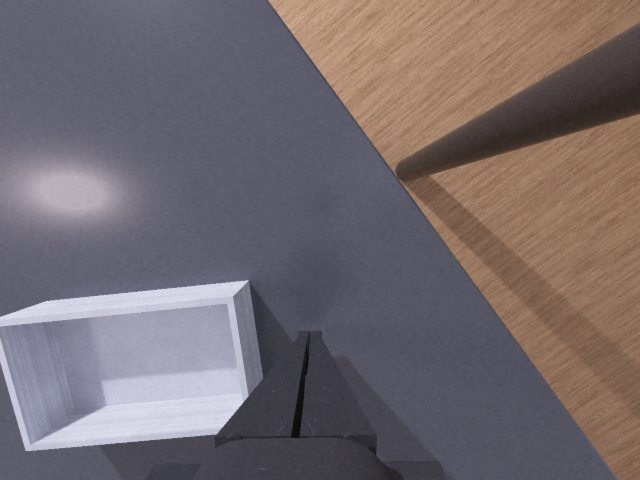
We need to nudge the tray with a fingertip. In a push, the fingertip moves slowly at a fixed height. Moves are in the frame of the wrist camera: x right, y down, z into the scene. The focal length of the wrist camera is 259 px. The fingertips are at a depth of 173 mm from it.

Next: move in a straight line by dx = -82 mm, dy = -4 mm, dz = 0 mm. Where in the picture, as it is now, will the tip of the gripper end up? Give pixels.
(187, 329)

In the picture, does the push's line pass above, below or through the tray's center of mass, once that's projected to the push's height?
Above it

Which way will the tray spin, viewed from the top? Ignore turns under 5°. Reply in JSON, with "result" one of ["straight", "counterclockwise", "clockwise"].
{"result": "counterclockwise"}
